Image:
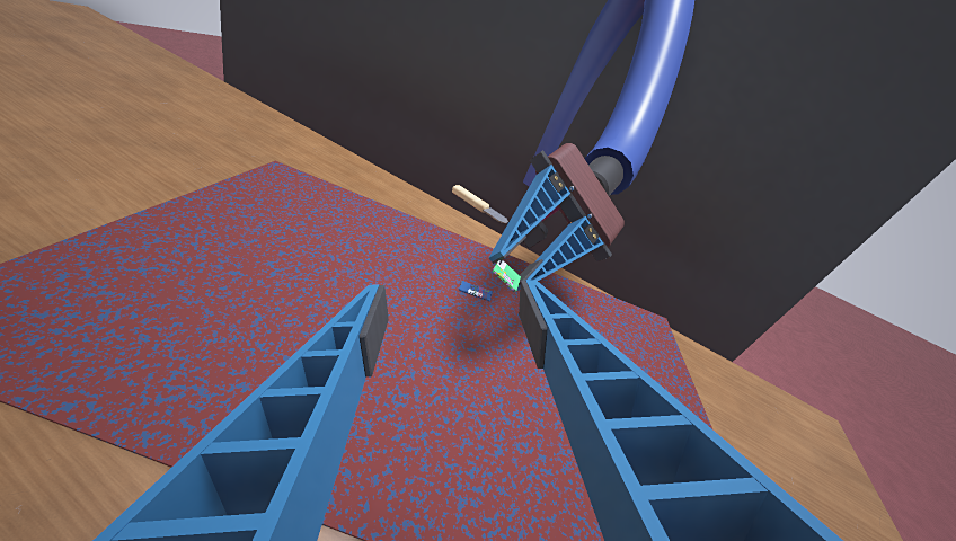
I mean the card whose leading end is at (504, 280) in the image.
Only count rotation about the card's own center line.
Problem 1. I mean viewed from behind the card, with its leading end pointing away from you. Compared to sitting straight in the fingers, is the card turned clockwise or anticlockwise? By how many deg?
12° clockwise
